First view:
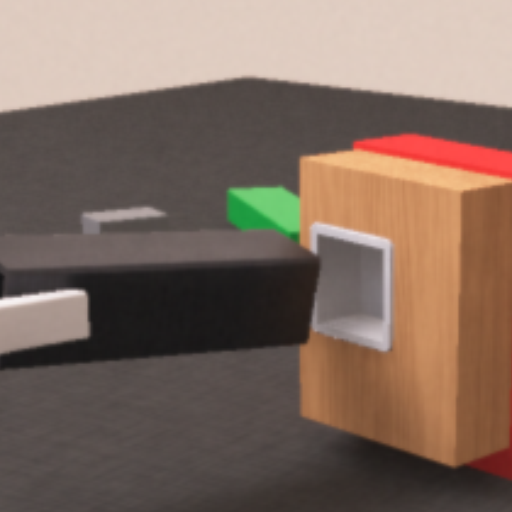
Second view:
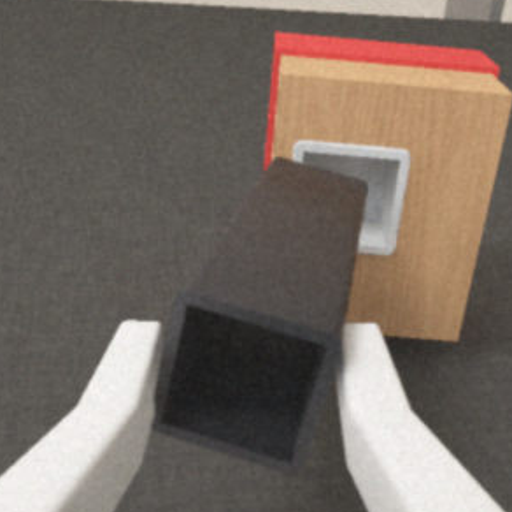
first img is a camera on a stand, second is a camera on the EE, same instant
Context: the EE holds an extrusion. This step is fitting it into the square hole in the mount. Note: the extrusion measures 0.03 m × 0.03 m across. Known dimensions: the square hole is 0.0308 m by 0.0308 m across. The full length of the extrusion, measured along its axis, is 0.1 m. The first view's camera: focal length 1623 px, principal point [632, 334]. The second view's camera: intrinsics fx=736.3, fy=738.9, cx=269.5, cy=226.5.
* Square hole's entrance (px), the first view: [349, 287]
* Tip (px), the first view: [289, 286]
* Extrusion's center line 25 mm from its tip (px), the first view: [220, 290]
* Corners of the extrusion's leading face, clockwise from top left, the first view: [271, 227], [322, 257], [307, 346], [258, 313]
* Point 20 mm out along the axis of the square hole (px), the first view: [303, 297]
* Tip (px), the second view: [308, 214]
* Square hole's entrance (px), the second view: [345, 200]
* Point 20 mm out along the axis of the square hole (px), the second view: [351, 226]
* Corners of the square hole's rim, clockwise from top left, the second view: [303, 151], [400, 159], [386, 247], [293, 239]
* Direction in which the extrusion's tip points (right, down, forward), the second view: [0.17, -0.32, 0.93]
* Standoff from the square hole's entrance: 15 mm
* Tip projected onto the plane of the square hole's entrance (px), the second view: [307, 196]
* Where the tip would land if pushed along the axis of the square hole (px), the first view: [322, 279]

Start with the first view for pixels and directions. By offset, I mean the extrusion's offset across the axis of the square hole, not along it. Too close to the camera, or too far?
Too far.

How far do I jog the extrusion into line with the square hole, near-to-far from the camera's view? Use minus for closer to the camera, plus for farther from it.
-12 mm

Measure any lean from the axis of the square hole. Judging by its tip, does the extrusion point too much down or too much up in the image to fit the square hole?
down

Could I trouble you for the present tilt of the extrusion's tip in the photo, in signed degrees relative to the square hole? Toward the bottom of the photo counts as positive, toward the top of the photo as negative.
+8°

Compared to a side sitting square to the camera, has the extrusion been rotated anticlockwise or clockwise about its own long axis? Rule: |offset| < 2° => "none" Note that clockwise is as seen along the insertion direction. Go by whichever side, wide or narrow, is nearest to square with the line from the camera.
Clockwise

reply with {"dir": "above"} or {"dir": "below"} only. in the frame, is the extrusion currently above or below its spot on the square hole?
{"dir": "above"}

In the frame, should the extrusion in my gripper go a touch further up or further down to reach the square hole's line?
down

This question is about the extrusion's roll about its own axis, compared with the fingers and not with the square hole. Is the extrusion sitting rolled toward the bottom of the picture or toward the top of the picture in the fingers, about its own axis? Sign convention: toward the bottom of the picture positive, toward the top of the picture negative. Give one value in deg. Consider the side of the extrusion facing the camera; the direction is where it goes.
13

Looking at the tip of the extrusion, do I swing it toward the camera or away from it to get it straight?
Away

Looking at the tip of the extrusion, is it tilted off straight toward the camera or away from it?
Toward

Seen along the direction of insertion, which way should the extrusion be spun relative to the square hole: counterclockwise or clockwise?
It should be spun counterclockwise.

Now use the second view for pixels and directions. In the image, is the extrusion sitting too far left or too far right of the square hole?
Left

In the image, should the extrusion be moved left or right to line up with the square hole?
Right
